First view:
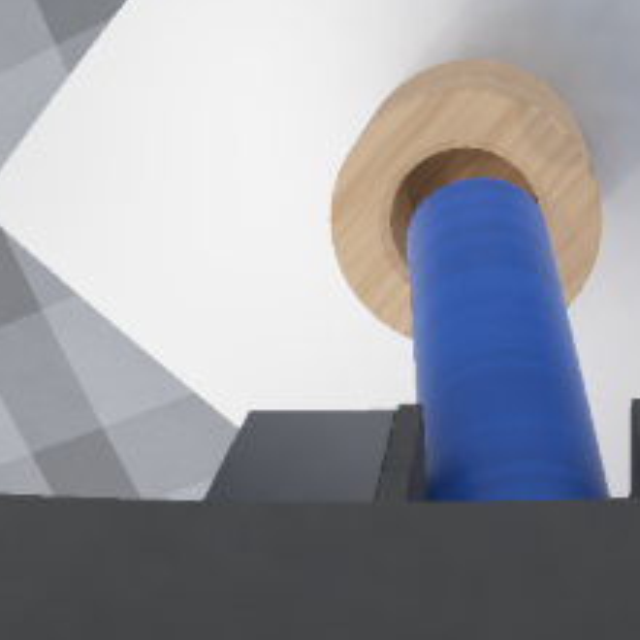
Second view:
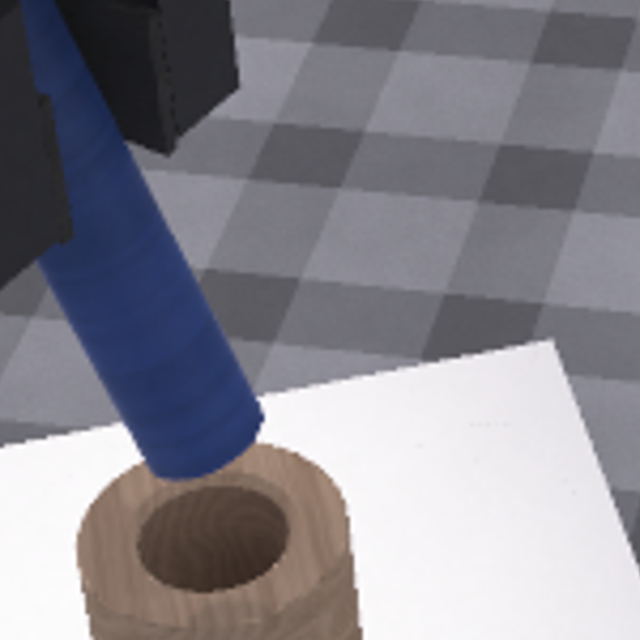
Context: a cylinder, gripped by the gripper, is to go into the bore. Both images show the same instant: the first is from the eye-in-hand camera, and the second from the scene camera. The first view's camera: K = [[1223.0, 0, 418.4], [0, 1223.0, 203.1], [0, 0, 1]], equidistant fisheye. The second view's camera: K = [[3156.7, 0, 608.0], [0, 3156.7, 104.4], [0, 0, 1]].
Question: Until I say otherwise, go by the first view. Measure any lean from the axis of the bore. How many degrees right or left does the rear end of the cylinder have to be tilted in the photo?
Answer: 6° left.
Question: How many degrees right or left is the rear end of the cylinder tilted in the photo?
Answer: 6° right.
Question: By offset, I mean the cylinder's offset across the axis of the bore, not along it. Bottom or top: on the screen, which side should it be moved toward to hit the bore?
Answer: bottom
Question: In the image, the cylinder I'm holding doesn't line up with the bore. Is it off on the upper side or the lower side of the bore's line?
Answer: upper
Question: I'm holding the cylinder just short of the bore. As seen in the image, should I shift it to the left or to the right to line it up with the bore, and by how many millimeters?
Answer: To the left, 2 mm
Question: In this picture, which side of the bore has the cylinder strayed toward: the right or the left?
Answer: It has strayed toward the right.
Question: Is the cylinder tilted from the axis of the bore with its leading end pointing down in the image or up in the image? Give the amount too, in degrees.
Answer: up, 17°
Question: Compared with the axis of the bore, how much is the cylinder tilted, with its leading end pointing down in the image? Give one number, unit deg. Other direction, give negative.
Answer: -17
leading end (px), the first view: (477, 239)
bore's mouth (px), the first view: (465, 224)
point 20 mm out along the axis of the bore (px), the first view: (458, 270)
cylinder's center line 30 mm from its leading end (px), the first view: (503, 414)
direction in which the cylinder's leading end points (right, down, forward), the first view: [-0.04, -0.51, 0.86]
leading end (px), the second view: (205, 437)
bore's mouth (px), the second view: (212, 530)
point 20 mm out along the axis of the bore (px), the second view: (194, 413)
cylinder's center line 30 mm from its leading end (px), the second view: (105, 248)
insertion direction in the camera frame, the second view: [0.03, 0.80, 0.59]
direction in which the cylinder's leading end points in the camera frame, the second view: [0.33, 0.80, 0.50]
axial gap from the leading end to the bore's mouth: 19 mm
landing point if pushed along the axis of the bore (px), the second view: (221, 550)
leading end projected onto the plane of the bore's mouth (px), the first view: (482, 198)
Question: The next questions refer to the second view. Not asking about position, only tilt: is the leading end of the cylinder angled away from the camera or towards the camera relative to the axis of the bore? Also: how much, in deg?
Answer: towards, 8°
